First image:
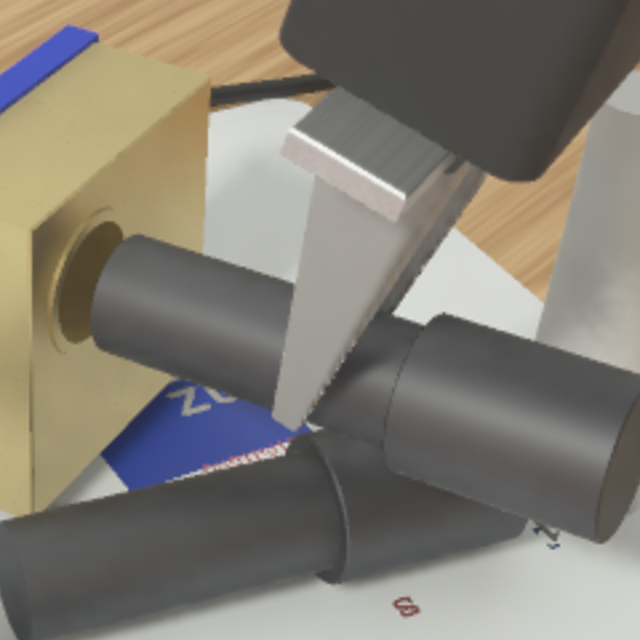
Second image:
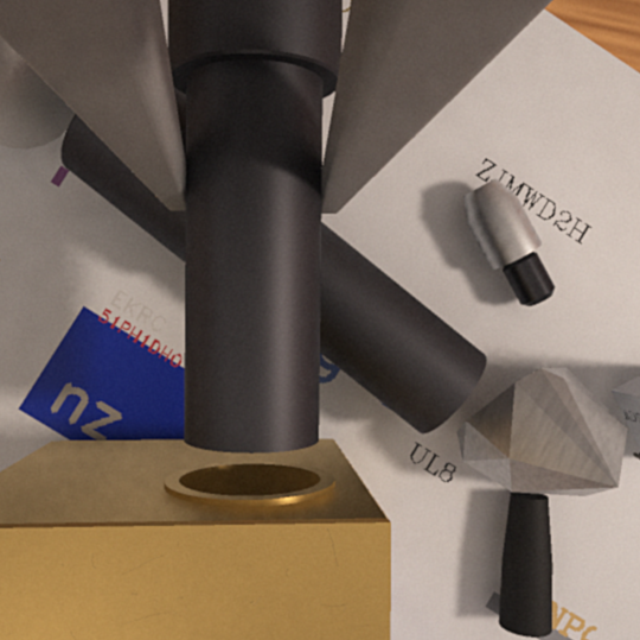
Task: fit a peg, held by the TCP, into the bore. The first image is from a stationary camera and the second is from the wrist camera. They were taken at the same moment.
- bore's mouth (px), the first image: (92,282)
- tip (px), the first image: (123,293)
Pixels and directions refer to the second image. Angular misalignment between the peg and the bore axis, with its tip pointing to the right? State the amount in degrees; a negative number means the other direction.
0
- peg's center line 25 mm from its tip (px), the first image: (223,326)
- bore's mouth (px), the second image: (250,478)
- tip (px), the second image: (251,439)
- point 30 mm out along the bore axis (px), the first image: (212,324)
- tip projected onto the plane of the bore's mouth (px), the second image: (251,478)
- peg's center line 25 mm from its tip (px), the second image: (253,314)
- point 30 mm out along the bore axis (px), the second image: (250,329)
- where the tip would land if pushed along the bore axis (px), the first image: (92,282)
